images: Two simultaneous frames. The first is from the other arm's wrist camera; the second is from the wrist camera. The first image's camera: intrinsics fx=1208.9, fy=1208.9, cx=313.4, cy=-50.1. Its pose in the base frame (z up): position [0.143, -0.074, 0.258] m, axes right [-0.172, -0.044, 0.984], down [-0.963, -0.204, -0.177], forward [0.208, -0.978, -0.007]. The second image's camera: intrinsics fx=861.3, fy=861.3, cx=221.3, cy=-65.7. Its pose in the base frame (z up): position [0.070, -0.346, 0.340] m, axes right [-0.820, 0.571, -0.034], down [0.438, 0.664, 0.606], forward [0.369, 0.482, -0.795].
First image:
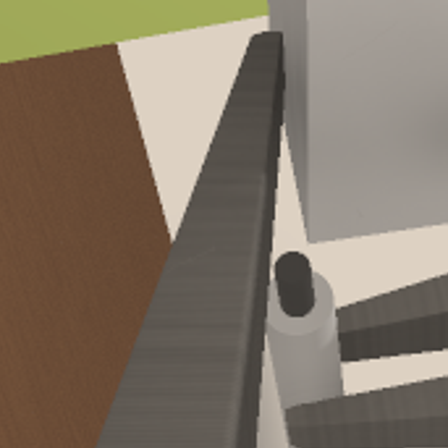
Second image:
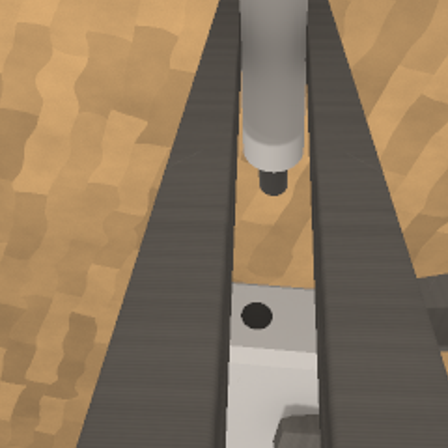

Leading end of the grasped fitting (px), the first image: (292, 266)
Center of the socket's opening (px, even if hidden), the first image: (352, 132)
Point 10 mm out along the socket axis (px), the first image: (350, 182)
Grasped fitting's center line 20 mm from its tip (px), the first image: (303, 338)
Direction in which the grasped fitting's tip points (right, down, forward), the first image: [-0.07, -0.70, -0.71]
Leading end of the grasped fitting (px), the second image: (273, 185)
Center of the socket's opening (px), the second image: (256, 315)
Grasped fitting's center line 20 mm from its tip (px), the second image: (273, 101)
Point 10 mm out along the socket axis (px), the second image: (258, 278)
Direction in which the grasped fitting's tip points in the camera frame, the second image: [0.03, 0.83, 0.55]
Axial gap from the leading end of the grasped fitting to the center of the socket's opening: 24.4 mm
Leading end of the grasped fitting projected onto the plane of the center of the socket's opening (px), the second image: (268, 279)
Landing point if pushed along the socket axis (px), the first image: (290, 152)
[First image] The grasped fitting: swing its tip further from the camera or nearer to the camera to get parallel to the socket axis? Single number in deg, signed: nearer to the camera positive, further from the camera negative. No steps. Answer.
-3
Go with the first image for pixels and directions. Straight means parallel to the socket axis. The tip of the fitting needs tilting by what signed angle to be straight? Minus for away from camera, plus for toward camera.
-3°
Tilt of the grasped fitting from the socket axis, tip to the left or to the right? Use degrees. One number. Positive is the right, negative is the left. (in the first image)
-4
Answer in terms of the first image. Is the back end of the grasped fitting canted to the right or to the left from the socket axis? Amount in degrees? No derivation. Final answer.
Right, 4°
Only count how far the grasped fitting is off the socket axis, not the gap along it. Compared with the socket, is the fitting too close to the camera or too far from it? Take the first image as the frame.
Too close
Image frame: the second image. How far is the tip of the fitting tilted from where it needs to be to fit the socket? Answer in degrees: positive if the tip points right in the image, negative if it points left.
+2°
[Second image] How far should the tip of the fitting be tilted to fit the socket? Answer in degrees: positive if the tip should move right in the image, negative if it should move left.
-2°
